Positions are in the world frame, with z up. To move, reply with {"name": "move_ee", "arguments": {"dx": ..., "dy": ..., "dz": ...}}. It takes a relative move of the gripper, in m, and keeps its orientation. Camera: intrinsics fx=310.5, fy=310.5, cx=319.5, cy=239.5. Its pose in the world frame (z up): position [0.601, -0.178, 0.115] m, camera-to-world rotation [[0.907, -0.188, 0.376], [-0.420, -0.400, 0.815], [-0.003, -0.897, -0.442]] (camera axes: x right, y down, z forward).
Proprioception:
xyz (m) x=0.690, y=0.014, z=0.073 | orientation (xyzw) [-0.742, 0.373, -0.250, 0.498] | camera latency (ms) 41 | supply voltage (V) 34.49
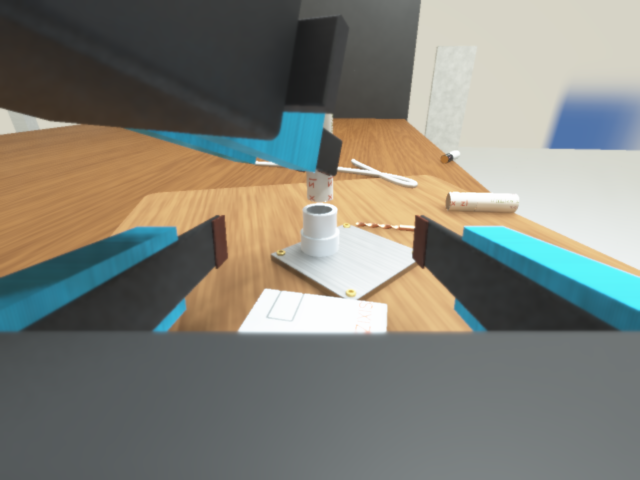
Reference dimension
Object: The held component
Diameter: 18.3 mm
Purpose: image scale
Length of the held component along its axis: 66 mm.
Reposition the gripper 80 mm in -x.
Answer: {"name": "move_ee", "arguments": {"dx": -0.080, "dy": 0.000, "dz": 0.000}}
